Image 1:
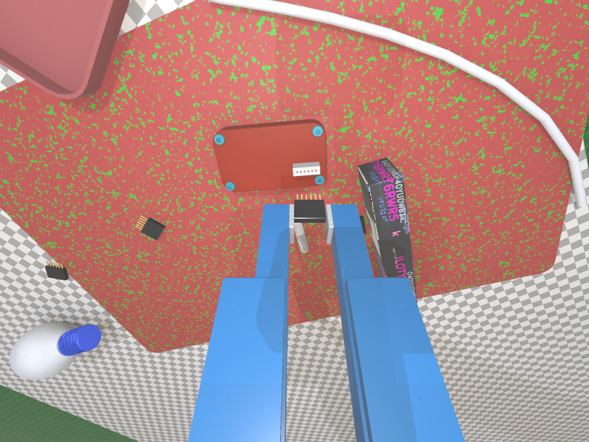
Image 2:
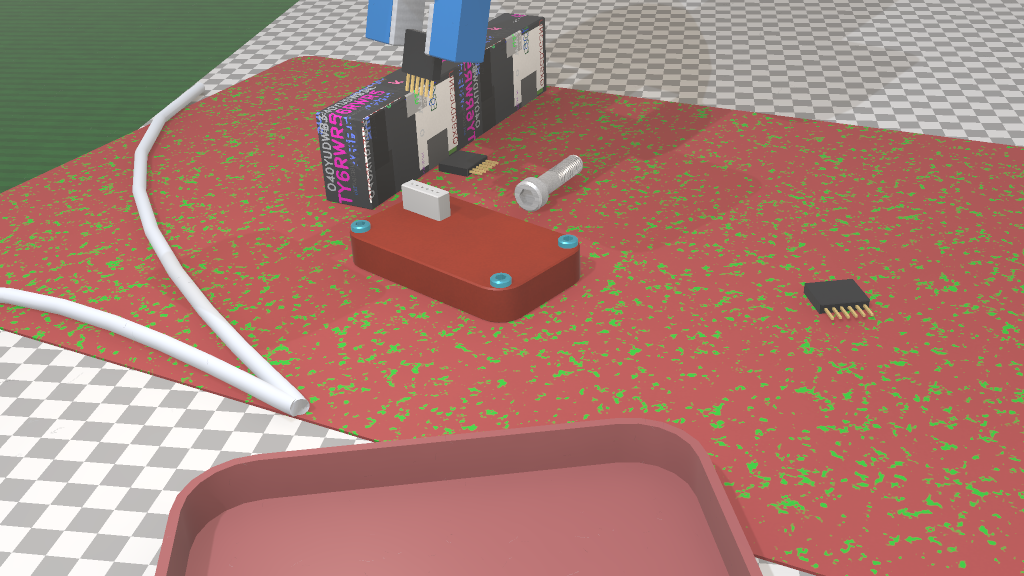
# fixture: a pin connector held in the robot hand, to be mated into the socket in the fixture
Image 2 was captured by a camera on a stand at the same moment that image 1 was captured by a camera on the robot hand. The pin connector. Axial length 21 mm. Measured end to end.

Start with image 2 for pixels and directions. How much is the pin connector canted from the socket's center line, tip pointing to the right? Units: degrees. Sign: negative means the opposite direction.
-10.6

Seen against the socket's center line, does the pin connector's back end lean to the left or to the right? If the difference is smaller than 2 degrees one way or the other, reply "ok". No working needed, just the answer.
Right

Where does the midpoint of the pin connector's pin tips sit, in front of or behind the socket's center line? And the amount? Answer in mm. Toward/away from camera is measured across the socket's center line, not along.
Behind, 0.6 mm

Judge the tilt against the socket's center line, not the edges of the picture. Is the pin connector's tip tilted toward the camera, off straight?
Yes.

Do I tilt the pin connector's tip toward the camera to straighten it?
No.

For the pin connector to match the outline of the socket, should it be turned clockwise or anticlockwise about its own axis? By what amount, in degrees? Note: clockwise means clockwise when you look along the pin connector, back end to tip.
Anticlockwise, 5.0 degrees
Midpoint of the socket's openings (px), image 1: (306, 171)
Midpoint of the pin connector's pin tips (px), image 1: (308, 194)
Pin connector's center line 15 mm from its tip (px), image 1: (309, 213)
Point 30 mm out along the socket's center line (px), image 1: (308, 190)
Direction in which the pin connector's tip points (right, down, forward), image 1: [0.00, -0.71, 0.70]
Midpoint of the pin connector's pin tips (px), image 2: (418, 94)
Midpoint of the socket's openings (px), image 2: (424, 187)
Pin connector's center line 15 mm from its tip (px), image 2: (423, 50)
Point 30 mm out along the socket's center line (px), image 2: (418, 107)
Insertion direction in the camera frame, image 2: [0.04, 0.87, 0.49]
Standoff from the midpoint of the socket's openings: 34.5 mm
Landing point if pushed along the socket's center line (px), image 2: (426, 187)
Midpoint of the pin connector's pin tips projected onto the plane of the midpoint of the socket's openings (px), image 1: (306, 172)
